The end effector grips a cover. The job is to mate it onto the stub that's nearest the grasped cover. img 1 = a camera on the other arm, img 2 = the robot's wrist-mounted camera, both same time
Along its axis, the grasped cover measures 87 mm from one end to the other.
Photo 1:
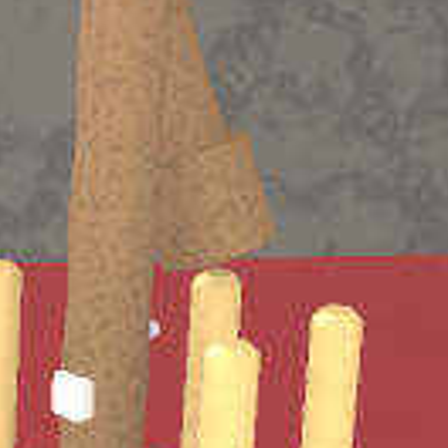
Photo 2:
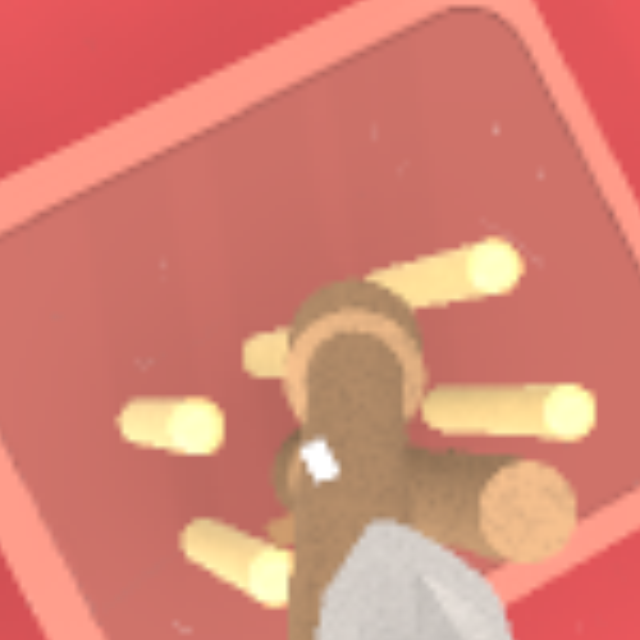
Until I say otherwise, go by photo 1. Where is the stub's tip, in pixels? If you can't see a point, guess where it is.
(217, 272)
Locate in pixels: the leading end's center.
(220, 252)
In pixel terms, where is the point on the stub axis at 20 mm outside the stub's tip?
(230, 89)
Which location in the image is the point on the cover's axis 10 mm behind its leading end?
(193, 163)
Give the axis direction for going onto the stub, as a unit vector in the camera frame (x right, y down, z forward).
[-0.10, 0.97, 0.21]
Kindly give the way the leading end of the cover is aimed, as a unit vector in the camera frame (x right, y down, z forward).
[0.25, 0.95, 0.17]
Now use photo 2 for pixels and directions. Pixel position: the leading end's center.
(354, 343)
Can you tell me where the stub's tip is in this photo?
(350, 345)
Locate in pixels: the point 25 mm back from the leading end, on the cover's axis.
(354, 424)
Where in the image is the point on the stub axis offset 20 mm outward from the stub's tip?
(397, 339)
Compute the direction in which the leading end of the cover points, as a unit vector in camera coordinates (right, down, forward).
[0.02, -0.21, 0.98]
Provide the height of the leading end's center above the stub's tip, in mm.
2.2 mm
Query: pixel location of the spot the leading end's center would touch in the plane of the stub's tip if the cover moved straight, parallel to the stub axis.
(349, 343)
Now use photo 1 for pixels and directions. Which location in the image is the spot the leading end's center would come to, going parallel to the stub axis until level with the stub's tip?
(218, 272)
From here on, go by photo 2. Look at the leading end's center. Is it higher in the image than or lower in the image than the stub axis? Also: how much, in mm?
higher, 0.1 mm
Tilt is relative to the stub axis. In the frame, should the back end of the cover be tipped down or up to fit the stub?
up
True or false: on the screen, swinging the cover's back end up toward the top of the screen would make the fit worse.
False
